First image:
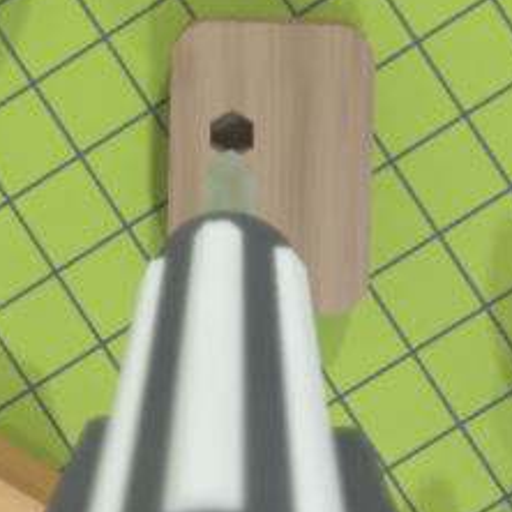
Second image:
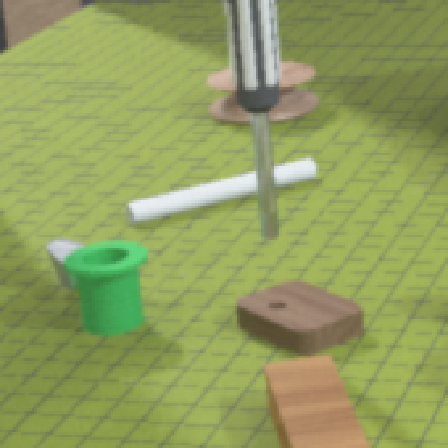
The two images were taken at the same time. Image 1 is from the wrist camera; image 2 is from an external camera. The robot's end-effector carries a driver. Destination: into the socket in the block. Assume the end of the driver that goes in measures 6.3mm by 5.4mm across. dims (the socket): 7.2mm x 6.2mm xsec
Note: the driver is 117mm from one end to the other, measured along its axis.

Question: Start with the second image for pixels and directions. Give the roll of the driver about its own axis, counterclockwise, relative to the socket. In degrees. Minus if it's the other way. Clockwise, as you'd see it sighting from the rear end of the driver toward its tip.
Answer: 0
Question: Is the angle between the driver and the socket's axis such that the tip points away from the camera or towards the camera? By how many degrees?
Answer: 0 degrees
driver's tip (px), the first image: [230, 173]
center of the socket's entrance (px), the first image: [231, 134]
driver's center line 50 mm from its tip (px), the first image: [226, 292]
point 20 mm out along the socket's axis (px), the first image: [230, 164]
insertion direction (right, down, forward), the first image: [0.05, -0.03, 1.00]
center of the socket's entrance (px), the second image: [277, 305]
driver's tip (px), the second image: [270, 237]
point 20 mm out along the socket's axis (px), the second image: [272, 251]
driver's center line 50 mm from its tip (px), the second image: [258, 96]
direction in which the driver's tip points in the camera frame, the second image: [0.08, 0.95, 0.30]
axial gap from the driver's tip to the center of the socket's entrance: 25.2 mm
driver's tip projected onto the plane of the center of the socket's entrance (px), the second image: [277, 305]
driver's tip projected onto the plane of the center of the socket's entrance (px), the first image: [231, 134]
